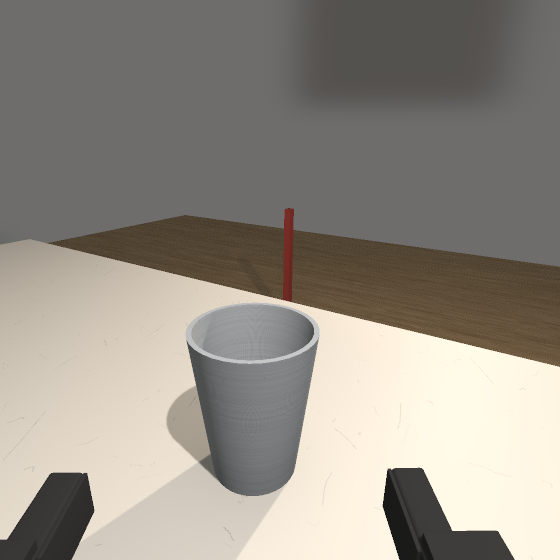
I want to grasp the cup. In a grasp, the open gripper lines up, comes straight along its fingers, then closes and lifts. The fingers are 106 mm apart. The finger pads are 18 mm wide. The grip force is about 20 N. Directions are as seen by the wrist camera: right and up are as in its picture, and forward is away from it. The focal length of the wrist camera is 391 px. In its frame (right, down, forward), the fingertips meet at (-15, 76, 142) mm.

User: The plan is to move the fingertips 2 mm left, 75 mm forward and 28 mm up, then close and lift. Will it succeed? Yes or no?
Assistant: No
